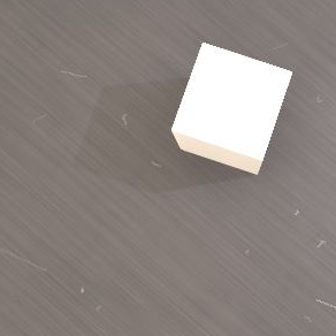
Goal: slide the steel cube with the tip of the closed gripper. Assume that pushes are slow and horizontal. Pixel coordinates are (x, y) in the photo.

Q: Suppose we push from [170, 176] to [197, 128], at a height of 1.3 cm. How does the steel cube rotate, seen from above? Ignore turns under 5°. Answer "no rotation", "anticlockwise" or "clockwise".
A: clockwise

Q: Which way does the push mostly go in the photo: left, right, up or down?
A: up
